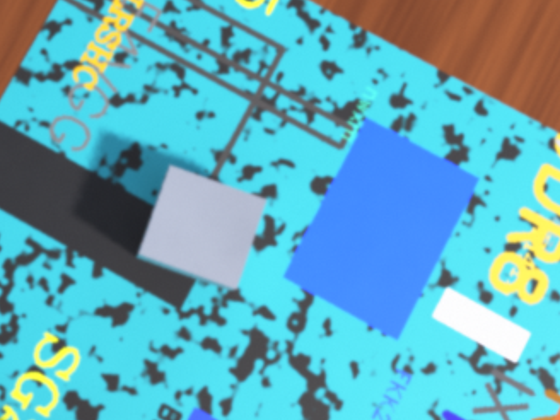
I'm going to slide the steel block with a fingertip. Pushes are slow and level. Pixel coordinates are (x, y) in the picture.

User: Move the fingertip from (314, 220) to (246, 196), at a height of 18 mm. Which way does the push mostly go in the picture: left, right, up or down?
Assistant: left

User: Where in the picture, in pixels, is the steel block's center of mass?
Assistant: (199, 229)

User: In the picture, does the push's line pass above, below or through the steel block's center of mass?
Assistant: Above it

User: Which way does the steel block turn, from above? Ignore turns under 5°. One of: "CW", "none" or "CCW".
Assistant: CCW
